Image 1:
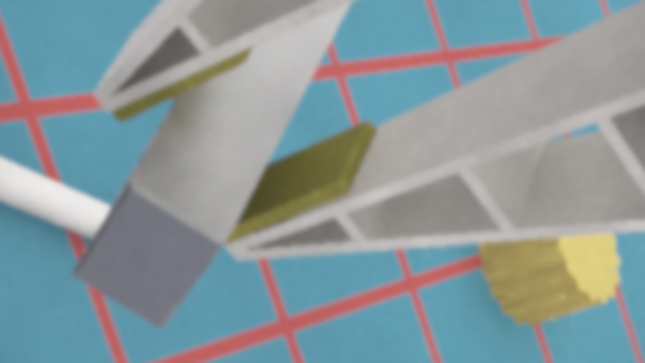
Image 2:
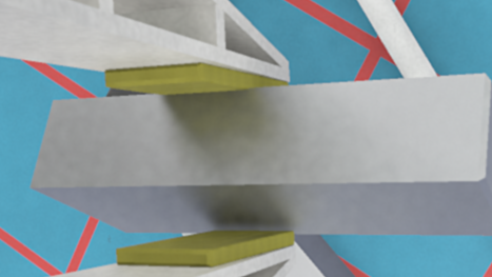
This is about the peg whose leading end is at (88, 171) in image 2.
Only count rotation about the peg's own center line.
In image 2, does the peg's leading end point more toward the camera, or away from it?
away

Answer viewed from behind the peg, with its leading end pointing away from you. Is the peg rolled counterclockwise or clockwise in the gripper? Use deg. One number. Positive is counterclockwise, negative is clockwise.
-23.4
